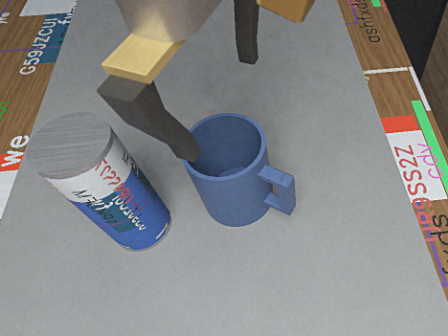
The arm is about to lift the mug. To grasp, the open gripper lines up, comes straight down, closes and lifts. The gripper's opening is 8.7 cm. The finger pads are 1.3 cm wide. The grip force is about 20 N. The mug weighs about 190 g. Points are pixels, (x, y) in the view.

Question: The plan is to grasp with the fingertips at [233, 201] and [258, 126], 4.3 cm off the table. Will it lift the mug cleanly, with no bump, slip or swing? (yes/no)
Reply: no
